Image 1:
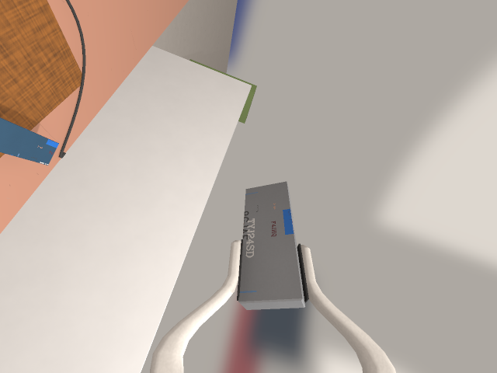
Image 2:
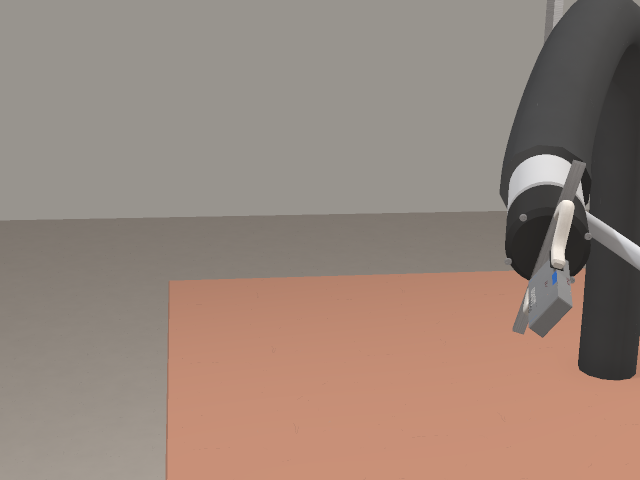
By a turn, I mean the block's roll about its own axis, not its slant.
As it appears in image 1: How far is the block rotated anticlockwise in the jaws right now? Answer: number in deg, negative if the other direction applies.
21
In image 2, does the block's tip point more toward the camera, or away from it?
Toward
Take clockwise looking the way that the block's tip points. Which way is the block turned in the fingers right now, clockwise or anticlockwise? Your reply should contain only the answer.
Anticlockwise
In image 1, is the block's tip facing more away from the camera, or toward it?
Away
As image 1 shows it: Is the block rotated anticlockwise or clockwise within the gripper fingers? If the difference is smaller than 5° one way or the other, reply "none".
Anticlockwise
